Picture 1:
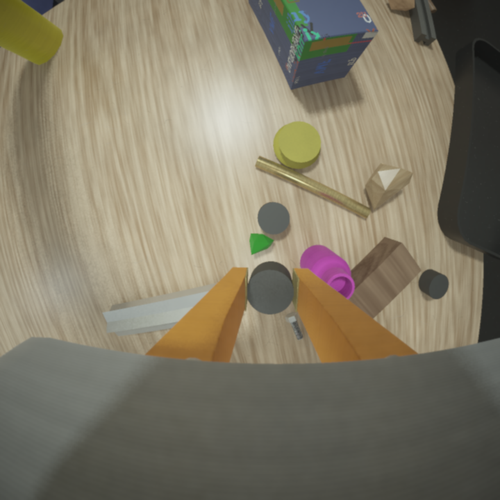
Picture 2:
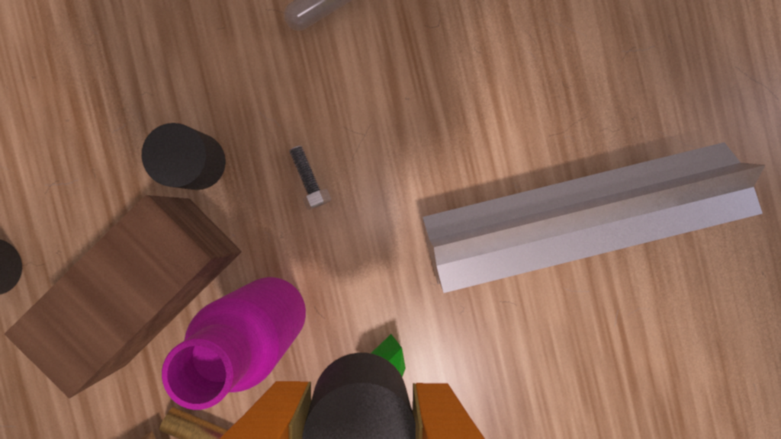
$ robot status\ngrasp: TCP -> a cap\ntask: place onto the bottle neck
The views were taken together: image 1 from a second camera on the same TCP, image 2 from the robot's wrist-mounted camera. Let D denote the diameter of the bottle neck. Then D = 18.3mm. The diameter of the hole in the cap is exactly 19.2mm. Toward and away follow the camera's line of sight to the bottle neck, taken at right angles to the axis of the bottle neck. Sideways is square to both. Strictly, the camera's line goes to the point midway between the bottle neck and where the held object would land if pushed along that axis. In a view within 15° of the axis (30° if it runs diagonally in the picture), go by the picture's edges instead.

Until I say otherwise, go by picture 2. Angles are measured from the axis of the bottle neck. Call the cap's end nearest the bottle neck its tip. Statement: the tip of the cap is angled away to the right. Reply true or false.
false

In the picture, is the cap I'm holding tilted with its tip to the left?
Yes

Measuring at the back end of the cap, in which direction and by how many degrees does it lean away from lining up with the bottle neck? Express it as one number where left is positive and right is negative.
-4°

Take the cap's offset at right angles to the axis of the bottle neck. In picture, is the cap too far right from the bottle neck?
Yes

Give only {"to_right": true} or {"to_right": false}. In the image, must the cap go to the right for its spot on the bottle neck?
{"to_right": false}

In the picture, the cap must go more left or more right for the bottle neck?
More left

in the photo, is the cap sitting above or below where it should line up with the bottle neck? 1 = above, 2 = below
2

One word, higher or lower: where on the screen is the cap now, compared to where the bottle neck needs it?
lower

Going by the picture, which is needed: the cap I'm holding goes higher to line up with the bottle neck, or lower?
higher
